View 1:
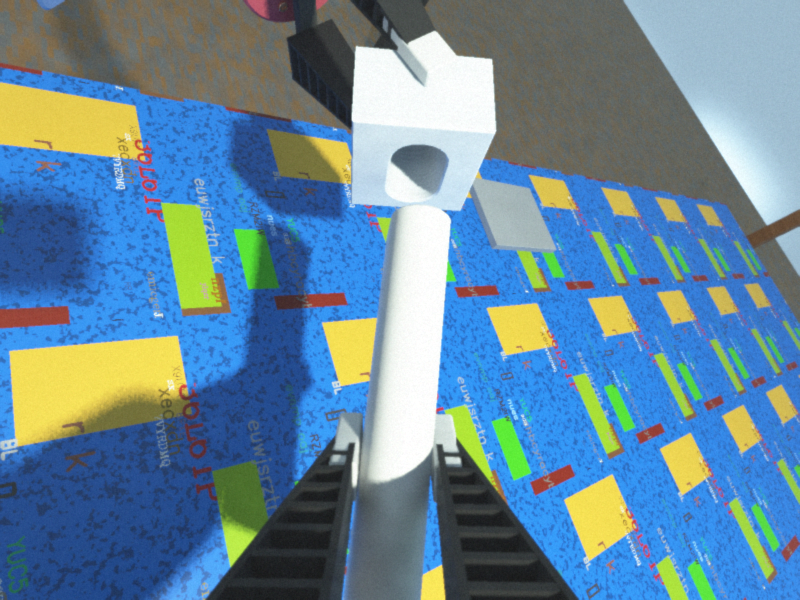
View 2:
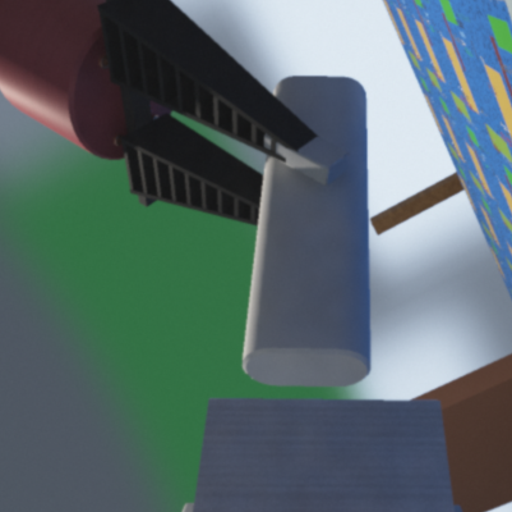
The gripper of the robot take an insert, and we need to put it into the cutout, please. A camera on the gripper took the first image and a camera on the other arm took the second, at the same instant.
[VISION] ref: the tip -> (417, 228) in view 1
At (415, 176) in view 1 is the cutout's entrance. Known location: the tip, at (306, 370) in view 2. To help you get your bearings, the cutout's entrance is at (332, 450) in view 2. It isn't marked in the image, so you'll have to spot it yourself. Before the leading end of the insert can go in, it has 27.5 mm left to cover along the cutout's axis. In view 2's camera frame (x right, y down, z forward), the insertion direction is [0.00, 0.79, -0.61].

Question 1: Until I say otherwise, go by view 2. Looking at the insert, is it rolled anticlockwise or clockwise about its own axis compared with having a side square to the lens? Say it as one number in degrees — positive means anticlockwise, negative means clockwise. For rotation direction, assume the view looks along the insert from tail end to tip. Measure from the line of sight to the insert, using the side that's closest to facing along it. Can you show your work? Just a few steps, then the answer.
Across its tip, its midline runs from (246, 369) to (366, 371)
Square to the camera, that would run from (246, 367) to (366, 373)
So it's rolled about 3° clockwise
Answer: -3
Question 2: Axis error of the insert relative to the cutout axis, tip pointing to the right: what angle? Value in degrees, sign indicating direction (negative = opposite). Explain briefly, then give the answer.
Tip at (306, 370)
50 mm back along its center line: (312, 249)
If it were straight, that would be at (309, 257)
The difference has a component of 2.8 px to the right
At about 2.84 px/mm, that's 2.8 / 2.84 = 1.0 mm
Its tail end leans asin(1.0 / 50) = 1° that way, so its tip points to the left
Answer: -1
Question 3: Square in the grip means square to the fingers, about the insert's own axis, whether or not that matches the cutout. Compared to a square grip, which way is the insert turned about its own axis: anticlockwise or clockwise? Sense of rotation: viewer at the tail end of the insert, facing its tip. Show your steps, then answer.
Across its tip, its midline runs from (246, 369) to (366, 371)
Square in the fingers, that would run from (246, 366) to (365, 375)
So it's rolled about 6° clockwise
Answer: Clockwise
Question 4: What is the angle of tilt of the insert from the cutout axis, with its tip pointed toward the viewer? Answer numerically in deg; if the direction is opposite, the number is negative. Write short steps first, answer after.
Tip at (306, 370)
50 mm back along its center line: (312, 249)
If it were straight, that would be at (309, 257)
The difference has a component of 8.8 px toward the viewer
At about 2.12 px/mm, that's 8.8 / 2.12 = 4.2 mm
Its tail end leans asin(4.2 / 50) = 5° that way, so its tip points away from the viewer
Answer: -5
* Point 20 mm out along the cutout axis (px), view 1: (415, 220)
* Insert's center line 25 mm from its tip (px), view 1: (410, 291)
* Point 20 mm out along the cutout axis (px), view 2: (331, 391)
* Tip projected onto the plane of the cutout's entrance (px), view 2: (304, 449)
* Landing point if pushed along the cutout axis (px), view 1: (417, 165)
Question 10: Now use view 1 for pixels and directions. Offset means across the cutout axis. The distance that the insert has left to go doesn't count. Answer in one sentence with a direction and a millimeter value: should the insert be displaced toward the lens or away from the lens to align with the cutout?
It should be displaced 7.8 mm away from the lens.
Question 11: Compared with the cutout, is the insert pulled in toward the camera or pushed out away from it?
Pulled in
